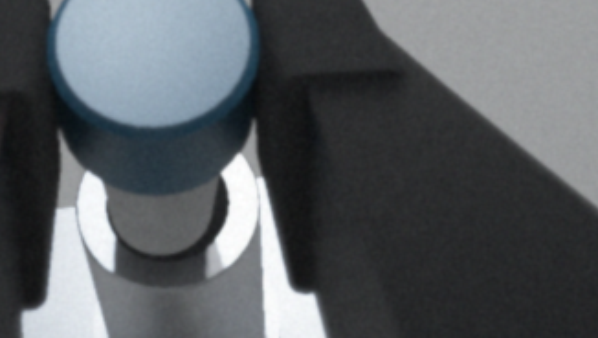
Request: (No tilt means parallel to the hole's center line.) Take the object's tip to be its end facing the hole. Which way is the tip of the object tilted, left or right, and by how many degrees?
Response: Left, 3 degrees
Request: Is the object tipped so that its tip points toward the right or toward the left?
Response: Its tip points toward the left.
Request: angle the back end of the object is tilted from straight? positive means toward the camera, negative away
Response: +2°
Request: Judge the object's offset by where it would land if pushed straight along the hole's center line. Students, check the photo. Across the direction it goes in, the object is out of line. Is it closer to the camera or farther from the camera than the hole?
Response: Closer
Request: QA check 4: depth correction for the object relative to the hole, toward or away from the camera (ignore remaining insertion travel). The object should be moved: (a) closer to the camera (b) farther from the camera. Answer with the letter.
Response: b
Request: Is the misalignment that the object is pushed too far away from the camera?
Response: No
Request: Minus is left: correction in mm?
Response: 1 mm
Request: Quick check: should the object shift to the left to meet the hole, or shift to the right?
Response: It should shift to the right.
